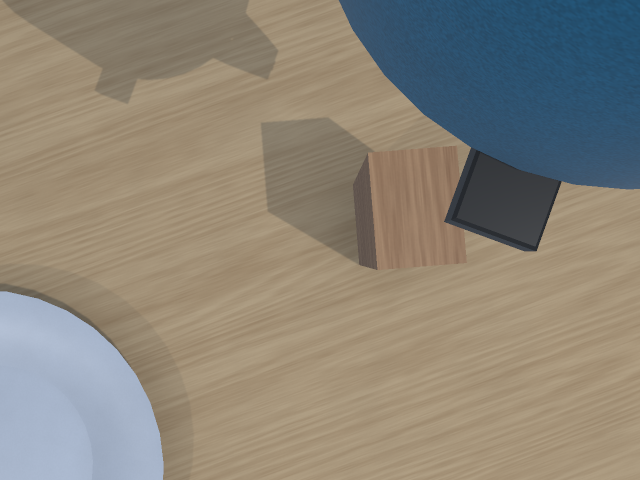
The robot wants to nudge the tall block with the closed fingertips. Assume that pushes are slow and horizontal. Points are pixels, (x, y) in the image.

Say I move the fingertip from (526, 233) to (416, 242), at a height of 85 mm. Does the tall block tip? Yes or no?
Yes
